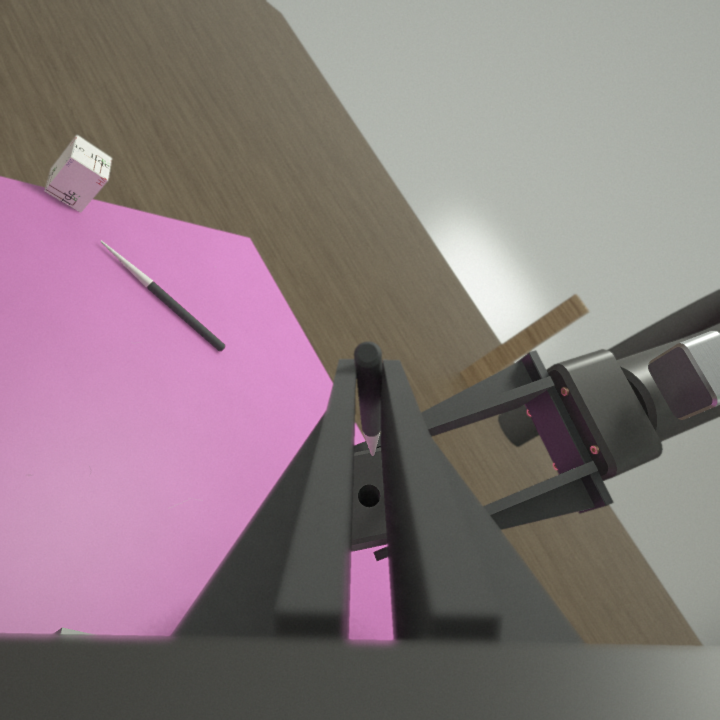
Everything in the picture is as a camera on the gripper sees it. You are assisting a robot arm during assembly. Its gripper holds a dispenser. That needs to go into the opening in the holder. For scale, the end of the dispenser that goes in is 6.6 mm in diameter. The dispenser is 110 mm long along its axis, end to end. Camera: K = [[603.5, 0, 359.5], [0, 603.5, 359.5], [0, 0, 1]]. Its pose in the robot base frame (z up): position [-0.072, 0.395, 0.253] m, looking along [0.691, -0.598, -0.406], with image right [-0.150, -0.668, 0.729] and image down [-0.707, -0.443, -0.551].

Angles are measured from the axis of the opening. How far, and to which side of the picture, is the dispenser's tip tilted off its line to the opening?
2° to the right
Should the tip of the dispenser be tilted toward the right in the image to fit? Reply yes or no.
no
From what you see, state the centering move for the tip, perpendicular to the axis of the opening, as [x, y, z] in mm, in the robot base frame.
[-11.2, -1.8, -5.3]
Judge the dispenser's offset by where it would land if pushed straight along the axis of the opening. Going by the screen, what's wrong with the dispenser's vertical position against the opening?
It's high
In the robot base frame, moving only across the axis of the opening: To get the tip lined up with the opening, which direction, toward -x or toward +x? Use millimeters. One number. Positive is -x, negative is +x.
+11.2
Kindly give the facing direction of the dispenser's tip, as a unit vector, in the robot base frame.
[0.38, -0.74, -0.56]
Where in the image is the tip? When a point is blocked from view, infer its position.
(372, 454)
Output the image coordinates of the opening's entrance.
(369, 495)
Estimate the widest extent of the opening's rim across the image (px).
23 px
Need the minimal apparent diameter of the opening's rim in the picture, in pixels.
22 px
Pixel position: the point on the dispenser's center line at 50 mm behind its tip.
(371, 421)
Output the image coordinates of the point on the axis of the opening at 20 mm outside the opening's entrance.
(370, 488)
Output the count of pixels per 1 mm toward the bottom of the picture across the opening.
2.3
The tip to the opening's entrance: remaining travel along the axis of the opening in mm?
Can't tell exactly when looking along the axis: roughly 15 to 43 mm. A side view would settle it.
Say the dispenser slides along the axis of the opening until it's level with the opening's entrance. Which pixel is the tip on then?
(371, 467)
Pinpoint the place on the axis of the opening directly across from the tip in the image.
(370, 485)
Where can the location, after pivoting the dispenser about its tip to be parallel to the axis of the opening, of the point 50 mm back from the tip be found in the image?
(377, 421)
